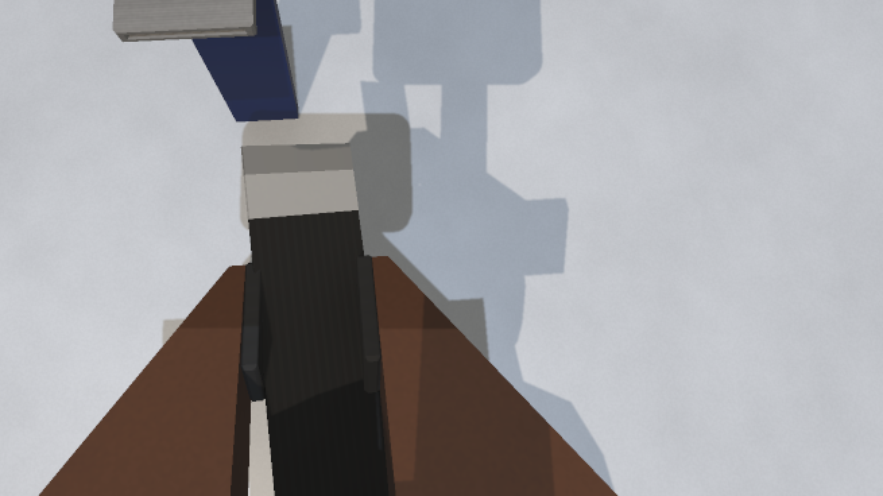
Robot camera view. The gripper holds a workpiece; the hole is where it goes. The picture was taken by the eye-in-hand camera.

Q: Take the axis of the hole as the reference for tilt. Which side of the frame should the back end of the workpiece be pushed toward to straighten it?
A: Left
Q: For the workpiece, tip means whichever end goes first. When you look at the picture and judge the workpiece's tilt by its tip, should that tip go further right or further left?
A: The tip should go further right.
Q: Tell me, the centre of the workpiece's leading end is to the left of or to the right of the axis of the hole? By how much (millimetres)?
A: 15.8 mm right
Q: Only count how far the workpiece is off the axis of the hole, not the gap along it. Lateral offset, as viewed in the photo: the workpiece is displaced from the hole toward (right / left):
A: Right
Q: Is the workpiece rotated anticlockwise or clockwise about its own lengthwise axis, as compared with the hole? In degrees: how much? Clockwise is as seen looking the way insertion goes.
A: 27° clockwise
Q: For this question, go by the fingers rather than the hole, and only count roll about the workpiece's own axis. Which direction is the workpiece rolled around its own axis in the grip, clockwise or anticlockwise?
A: Clockwise
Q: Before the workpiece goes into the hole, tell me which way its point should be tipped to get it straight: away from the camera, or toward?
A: Away
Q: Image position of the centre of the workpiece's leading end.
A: (297, 144)
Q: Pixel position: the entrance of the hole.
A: (186, 34)
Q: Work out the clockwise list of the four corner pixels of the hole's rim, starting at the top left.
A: (126, 35), (244, 30), (245, 33), (128, 38)
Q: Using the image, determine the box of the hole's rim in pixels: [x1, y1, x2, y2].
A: [126, 30, 245, 38]
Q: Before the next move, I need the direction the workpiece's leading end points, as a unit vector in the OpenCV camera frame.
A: [-0.13, -0.96, 0.24]
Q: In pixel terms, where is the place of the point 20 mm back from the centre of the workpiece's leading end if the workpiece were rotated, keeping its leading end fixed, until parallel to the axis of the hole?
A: (303, 288)
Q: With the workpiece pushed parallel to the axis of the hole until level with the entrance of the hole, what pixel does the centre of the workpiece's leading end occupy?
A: (292, 28)
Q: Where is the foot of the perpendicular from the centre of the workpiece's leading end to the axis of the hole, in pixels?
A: (185, 151)
